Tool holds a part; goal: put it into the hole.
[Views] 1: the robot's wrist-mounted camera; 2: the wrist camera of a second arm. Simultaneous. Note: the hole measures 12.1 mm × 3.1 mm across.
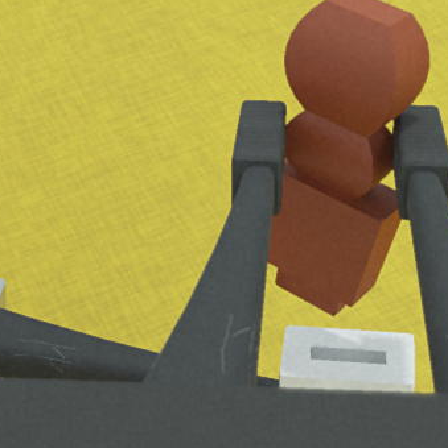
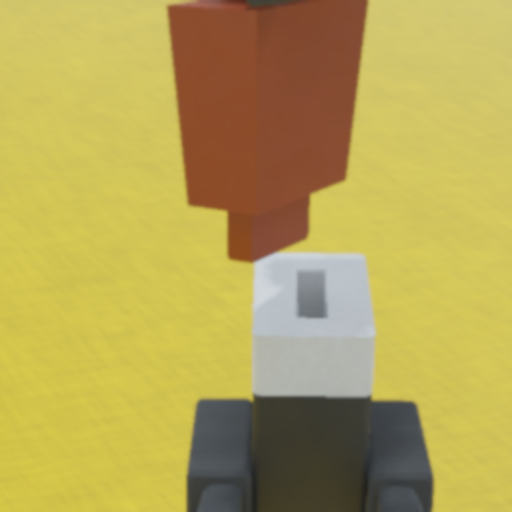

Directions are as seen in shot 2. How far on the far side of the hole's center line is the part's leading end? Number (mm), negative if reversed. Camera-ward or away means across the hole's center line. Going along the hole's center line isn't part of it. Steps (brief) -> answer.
Shot 2: tip at [269, 249], hole at [312, 292]
Shot 1: tip at [308, 297], hole at [348, 354]
Let g be the gap along the axis, d the offset away from shot 2's camera, and s the offset to the right in shot 2
s ≈ -4.4 mm
In shot 2 it looks 4.0 mm out along the axis: 0.92 g + 0.4 d + 0.01 s = 4.0
In shot 1 it looks -6.8 mm across the axis (right is positive): 1.0 d - 0.02 s = -6.8
Solving: g = 7.4 mm, d = -6.9 mm
Answer: -6.9

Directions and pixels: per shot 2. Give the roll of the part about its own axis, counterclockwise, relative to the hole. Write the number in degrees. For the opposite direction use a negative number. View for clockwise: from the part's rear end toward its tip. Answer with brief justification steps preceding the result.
Across its tip, its midline runs from [257, 247] to [280, 251]
Matched to the hole, that would run from [256, 249] to [282, 249]
So it's rolled about 29° clockwise
Answer: -29

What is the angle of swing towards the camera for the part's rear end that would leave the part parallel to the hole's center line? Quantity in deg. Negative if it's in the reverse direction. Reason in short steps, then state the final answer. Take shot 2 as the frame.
If it were straight, the part would be seen about 68° from end-on
It's seen about 76° from end-on
Its rear end leans 76 - 68 = 8° away from the camera, so its tip points towards the camera
Answer: 8

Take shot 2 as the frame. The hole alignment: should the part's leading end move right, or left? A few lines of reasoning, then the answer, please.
Tip at [269, 249], hole at [312, 292]
Gap along the axis ≈ 7.5 mm
Pushed straight in, it lands at [268, 319]
Its miss has a component of 43.0 px left
Scale that way ≈ 9.87 px/mm
Offset = 43.0 / 9.87 = 4.4 mm
Answer: Right

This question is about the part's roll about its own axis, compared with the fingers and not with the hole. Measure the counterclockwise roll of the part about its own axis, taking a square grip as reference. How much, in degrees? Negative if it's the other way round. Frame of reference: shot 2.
-32

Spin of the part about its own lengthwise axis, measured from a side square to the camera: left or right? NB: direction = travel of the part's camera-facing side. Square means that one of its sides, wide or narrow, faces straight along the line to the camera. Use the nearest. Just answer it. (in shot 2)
Left
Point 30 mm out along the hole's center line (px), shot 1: [356, 198]
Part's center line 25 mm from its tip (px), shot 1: [335, 168]
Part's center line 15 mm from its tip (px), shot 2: [271, 90]
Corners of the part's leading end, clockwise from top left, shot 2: [229, 260], [285, 235], [307, 239], [252, 263]
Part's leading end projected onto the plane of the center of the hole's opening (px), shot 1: [307, 332]

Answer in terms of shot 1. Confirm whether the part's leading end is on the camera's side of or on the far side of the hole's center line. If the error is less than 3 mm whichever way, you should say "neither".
Far side

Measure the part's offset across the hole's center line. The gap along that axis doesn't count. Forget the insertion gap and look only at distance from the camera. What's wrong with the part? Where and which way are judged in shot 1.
Too far from the camera.

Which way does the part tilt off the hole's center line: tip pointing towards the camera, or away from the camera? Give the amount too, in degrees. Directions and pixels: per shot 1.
0 deg
